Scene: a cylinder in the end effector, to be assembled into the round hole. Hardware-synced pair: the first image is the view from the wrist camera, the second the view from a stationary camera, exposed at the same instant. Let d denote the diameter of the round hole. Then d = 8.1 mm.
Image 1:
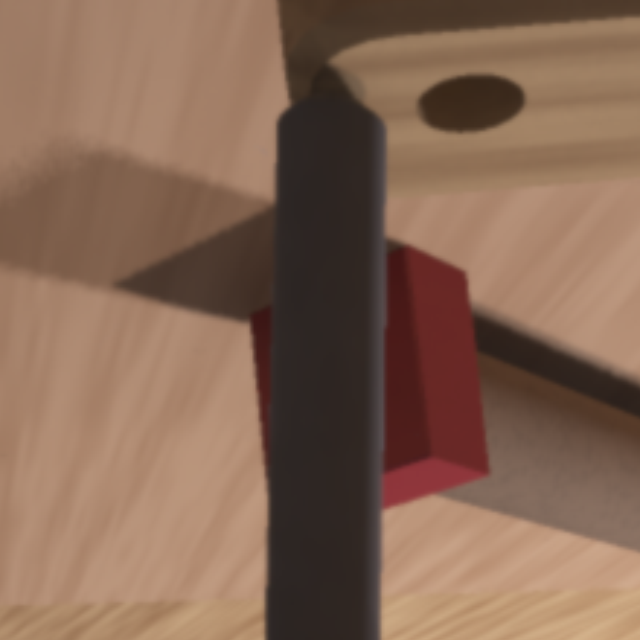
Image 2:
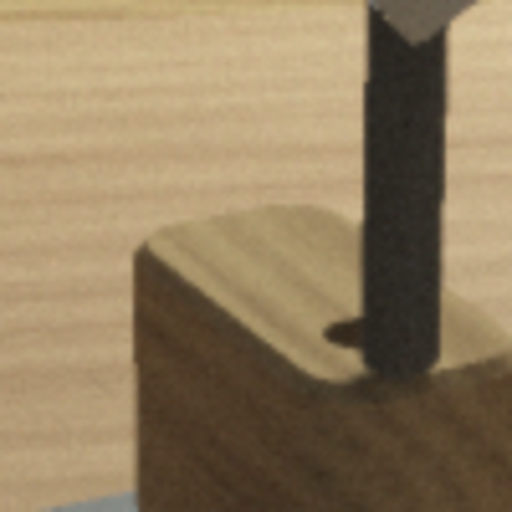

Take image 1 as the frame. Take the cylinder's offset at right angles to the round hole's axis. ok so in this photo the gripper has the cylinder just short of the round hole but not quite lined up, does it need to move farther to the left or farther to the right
farther to the right
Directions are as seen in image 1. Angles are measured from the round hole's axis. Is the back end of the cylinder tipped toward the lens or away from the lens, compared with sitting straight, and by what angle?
Toward the lens, 3°
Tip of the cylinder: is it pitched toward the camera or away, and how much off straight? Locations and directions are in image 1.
Away, 3°
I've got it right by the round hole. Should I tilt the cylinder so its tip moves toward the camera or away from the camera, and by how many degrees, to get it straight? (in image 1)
Tip toward the camera, 3°
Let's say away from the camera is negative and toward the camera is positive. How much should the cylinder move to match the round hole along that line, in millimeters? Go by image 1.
-1.6 mm
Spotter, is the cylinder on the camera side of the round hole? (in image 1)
Yes
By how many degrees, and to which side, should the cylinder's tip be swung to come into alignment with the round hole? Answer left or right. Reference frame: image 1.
6 degrees, left
